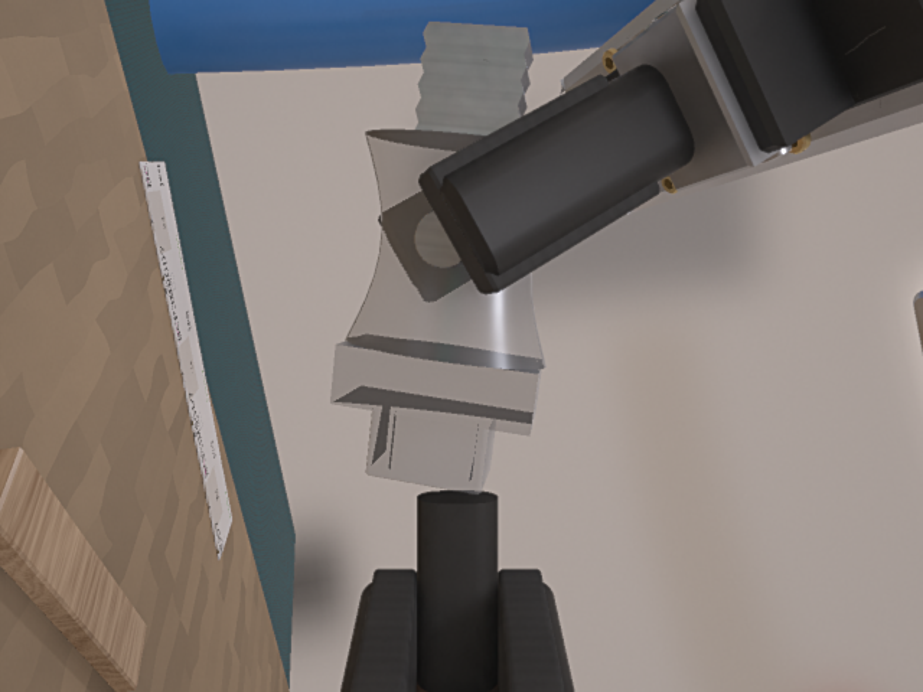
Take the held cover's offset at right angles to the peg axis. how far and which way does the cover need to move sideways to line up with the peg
5 mm right
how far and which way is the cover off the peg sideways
5 mm left
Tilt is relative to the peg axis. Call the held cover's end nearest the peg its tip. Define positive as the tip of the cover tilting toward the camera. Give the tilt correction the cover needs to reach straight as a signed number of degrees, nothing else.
6.9
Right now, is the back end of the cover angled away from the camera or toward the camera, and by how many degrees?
Toward the camera, 6.9 degrees
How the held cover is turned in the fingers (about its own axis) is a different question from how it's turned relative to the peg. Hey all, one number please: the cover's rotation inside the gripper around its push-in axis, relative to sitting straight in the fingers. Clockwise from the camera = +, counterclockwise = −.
25.2°
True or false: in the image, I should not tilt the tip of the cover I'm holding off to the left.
True
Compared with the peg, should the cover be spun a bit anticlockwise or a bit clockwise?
anticlockwise
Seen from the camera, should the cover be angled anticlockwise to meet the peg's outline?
Yes
